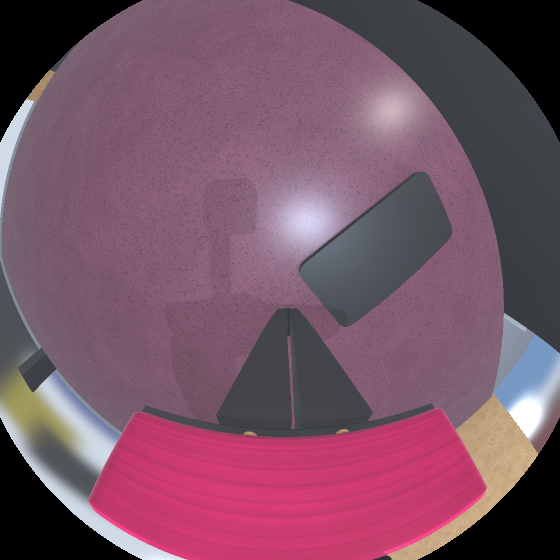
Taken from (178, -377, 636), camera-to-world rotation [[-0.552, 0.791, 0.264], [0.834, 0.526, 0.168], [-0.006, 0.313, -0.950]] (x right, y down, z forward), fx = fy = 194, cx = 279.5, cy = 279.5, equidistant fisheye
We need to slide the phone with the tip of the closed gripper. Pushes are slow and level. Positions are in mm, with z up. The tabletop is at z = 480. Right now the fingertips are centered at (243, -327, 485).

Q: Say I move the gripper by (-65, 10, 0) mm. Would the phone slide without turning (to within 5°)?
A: No
